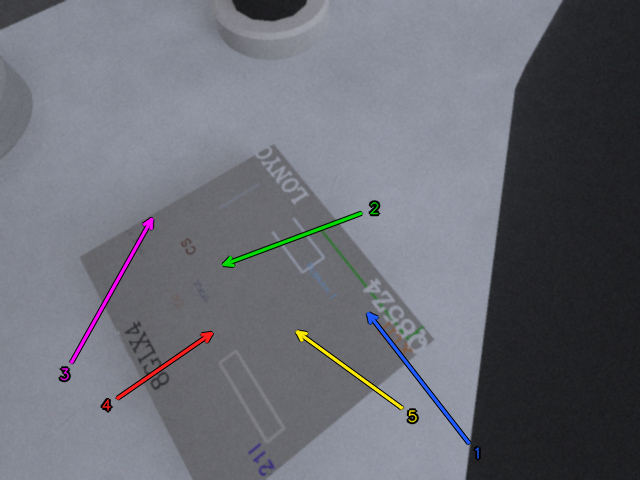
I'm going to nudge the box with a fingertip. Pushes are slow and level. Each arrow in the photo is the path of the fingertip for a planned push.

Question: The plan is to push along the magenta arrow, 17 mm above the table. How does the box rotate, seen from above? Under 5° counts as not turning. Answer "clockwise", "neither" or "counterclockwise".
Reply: clockwise
